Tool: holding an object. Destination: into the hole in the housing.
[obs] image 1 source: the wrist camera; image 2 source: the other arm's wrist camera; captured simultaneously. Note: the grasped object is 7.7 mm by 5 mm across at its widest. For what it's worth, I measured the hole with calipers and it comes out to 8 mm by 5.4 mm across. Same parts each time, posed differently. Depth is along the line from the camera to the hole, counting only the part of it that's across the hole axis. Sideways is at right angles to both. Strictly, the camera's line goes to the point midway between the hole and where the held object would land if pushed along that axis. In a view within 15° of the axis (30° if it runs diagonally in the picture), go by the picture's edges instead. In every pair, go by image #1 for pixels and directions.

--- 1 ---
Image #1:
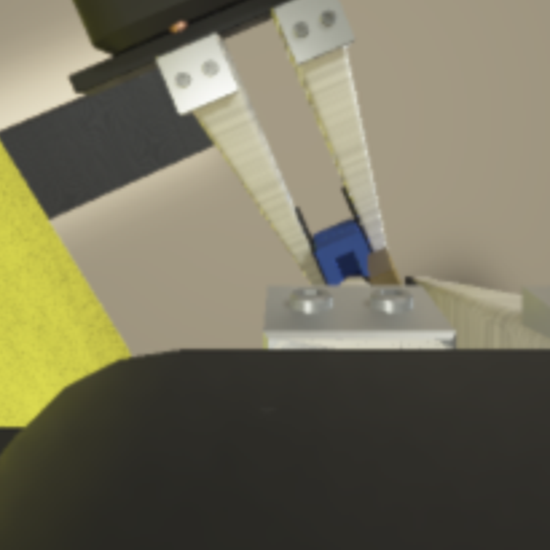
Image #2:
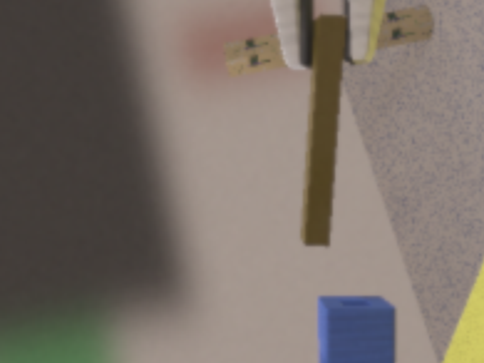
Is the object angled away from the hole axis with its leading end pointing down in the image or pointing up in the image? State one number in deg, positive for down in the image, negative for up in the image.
5
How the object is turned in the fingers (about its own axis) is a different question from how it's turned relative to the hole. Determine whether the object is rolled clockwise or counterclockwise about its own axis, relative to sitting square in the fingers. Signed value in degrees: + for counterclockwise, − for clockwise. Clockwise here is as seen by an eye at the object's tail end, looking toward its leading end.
25
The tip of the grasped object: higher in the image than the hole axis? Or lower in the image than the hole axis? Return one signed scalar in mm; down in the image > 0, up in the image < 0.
-4
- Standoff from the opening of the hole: 12 mm

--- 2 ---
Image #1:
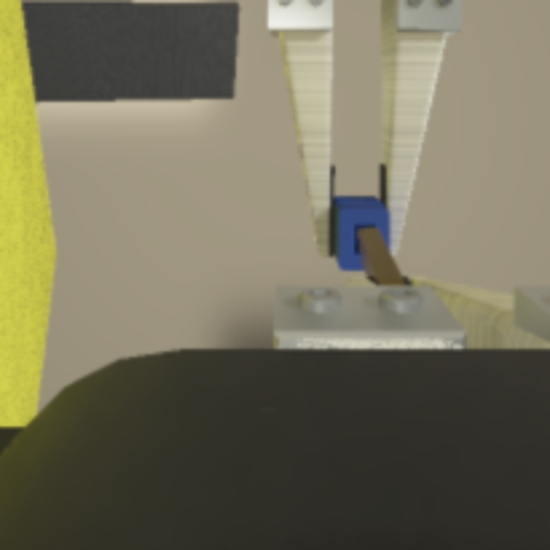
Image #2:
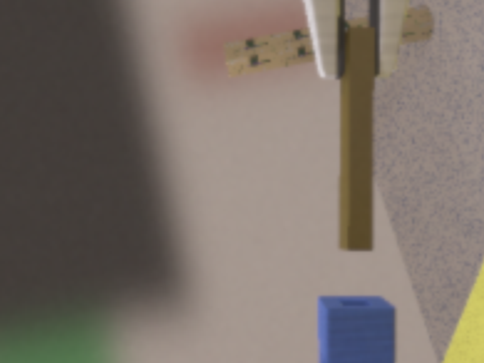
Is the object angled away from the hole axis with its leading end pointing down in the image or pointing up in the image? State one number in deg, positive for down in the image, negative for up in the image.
-3
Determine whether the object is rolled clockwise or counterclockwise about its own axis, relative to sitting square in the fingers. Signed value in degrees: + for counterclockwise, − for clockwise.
6
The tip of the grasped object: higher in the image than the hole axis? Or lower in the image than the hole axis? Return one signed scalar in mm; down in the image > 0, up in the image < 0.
-1
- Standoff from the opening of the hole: 11 mm

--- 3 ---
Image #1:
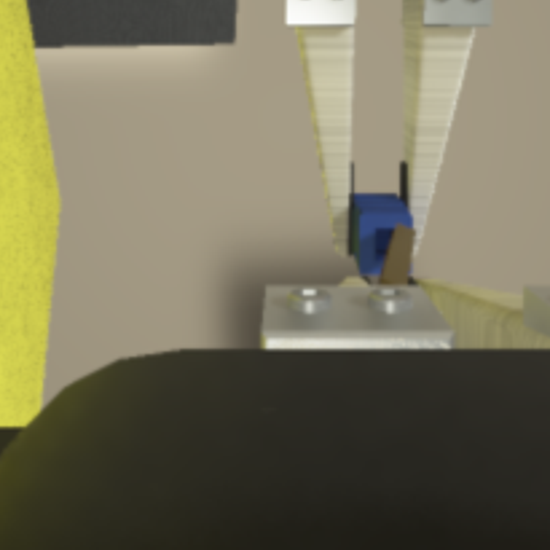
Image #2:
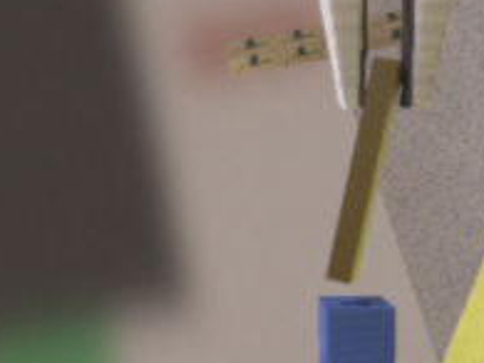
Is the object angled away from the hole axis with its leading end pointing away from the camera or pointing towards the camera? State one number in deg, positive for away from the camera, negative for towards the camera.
6
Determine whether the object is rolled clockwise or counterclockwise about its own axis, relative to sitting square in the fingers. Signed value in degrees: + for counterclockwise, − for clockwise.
-18
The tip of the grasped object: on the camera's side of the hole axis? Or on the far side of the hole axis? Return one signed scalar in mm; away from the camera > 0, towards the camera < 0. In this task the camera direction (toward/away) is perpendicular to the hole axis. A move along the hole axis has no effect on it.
-1
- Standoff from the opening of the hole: 5 mm

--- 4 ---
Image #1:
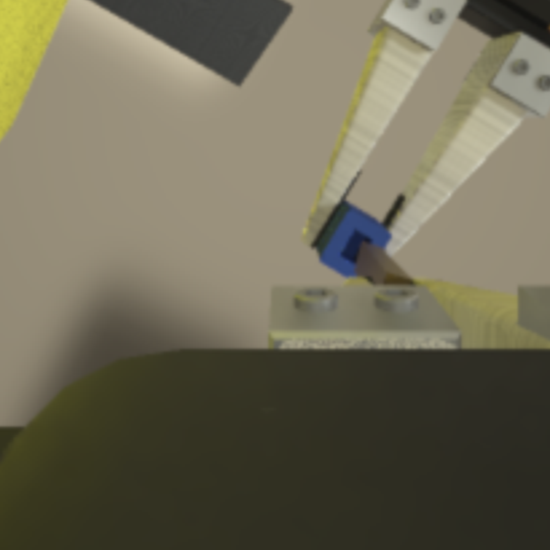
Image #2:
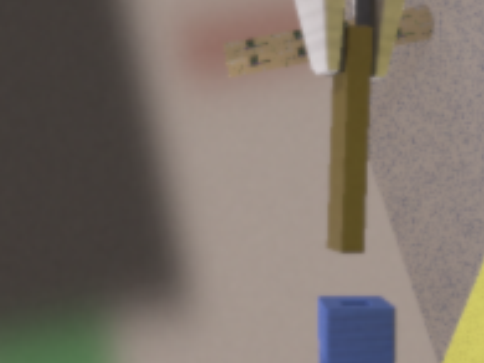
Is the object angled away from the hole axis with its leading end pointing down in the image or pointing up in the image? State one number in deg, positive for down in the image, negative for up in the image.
3
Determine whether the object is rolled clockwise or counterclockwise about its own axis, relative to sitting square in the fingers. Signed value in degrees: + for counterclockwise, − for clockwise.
-16
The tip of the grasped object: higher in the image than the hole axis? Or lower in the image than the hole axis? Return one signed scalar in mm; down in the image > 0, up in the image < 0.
1
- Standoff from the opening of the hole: 10 mm
